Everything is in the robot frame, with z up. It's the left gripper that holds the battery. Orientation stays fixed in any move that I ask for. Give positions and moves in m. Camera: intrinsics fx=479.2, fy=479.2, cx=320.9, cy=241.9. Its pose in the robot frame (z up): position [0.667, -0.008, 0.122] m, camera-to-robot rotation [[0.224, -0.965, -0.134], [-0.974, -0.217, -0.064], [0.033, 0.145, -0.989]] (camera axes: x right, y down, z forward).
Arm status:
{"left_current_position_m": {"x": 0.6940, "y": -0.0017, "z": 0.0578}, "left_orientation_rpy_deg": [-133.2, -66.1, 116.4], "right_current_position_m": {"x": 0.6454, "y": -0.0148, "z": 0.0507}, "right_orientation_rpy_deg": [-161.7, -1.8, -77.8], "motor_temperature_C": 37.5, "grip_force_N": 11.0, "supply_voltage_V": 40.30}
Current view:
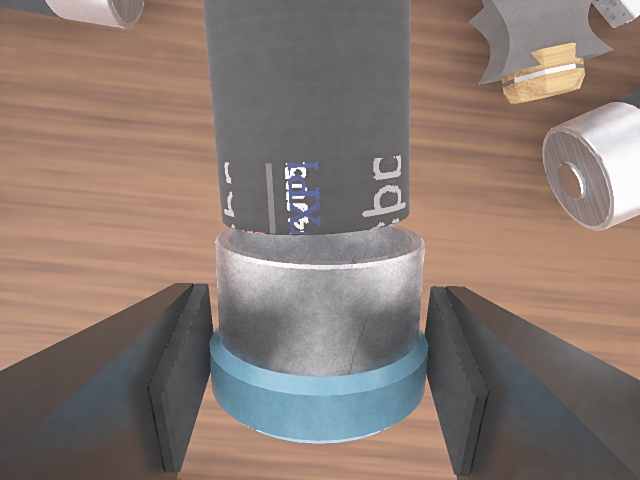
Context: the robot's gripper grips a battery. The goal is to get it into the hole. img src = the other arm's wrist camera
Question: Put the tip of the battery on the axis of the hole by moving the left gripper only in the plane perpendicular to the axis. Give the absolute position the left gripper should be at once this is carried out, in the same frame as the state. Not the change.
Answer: {"x": 0.6943, "y": -0.0023, "z": 0.0560}
